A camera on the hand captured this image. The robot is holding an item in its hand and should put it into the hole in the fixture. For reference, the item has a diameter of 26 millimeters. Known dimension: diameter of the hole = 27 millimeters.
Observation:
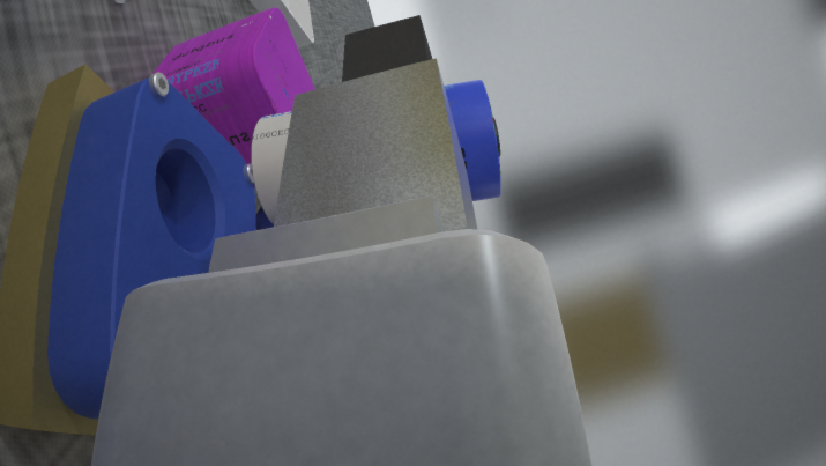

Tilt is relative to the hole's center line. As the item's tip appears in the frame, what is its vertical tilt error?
Tip tilted up
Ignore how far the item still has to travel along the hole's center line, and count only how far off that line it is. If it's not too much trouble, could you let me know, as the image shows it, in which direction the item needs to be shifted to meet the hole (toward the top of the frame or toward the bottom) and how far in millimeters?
Toward the bottom of the frame, 1 mm
